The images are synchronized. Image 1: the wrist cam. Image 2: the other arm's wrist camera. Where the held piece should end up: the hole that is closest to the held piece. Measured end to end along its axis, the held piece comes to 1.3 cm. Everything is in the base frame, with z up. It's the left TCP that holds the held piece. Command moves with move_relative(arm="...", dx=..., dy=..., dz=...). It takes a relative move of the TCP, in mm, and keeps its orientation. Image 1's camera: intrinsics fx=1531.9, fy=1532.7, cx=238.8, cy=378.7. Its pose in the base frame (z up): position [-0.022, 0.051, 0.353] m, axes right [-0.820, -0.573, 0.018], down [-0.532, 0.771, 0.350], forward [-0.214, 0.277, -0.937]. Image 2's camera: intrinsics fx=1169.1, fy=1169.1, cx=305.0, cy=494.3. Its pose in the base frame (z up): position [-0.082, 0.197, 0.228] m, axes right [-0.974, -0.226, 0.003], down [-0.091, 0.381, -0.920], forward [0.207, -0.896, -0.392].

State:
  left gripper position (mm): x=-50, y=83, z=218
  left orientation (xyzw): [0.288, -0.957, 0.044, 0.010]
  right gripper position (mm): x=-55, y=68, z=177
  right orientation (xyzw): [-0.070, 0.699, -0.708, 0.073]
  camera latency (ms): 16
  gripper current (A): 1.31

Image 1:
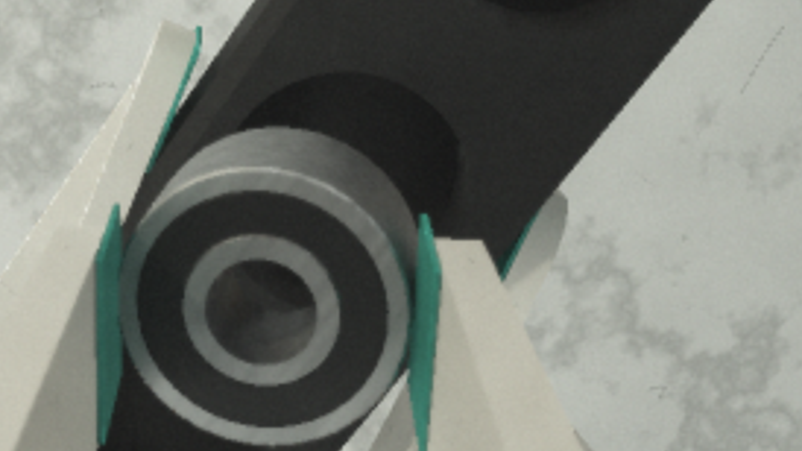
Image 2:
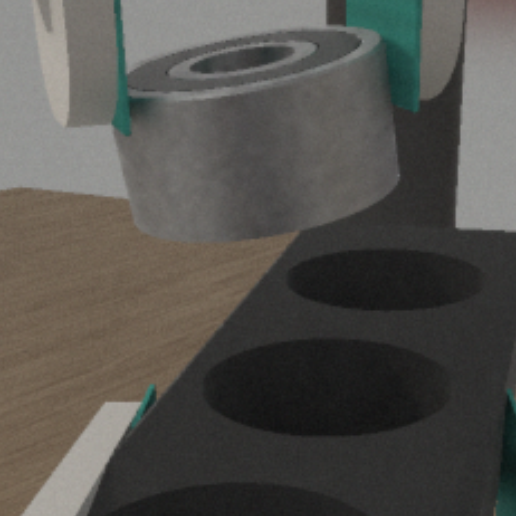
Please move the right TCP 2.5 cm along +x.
move_relative(arm="right", dx=25, dy=0, dz=0)
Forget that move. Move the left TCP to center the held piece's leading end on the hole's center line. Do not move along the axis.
move_relative(arm="left", dx=-6, dy=-3, dz=0)
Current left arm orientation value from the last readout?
[0.288, -0.957, 0.044, 0.010]
